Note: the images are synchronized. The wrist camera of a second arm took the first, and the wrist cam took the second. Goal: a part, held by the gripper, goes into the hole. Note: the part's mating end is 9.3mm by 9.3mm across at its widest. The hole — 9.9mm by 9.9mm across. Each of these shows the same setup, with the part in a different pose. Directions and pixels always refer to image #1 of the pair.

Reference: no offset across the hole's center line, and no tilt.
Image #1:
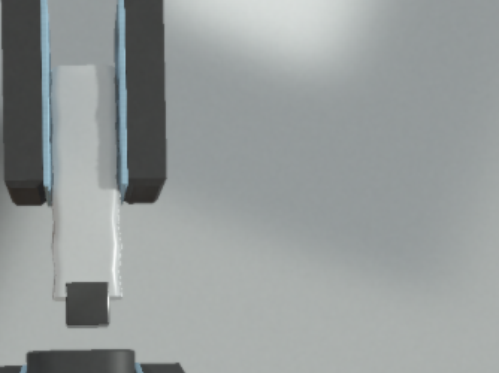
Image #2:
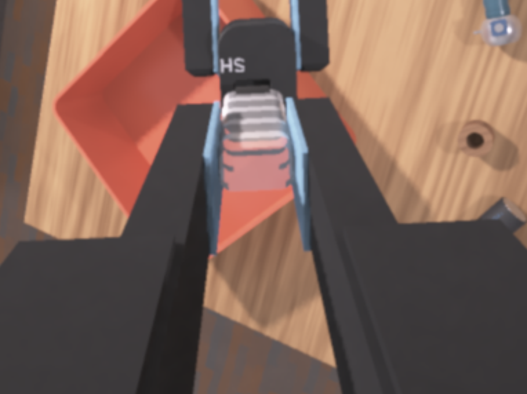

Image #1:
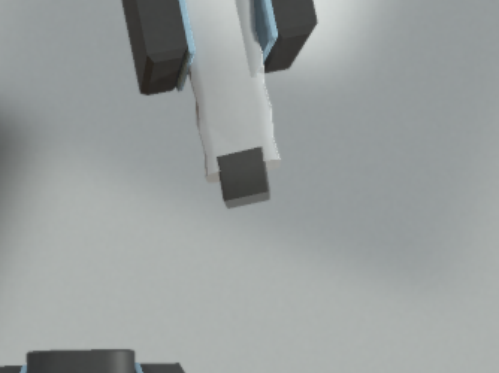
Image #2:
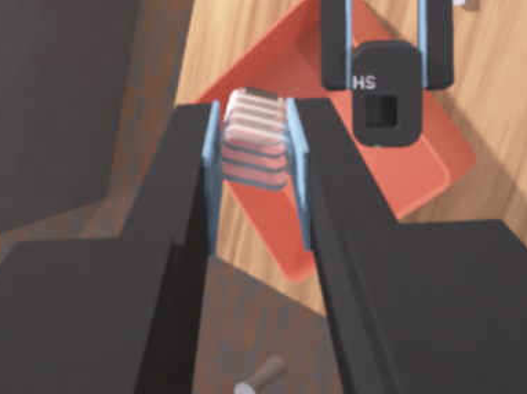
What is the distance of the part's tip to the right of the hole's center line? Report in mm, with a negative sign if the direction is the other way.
34.2
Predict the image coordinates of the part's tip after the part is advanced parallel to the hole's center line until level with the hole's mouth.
[250, 348]
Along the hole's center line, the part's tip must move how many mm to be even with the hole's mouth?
30.7 mm

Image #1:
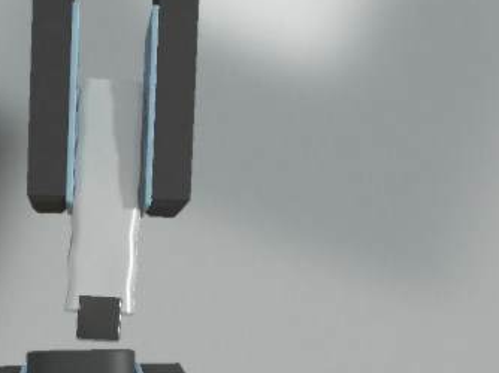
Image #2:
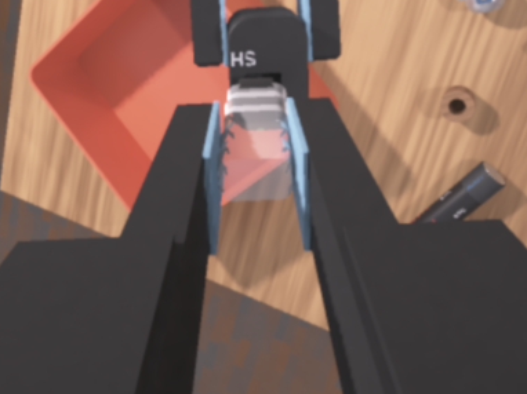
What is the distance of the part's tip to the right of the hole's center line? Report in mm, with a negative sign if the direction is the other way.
2.1
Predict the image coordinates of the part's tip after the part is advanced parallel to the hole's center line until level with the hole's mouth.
[97, 353]
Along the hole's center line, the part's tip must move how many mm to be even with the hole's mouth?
2.8 mm
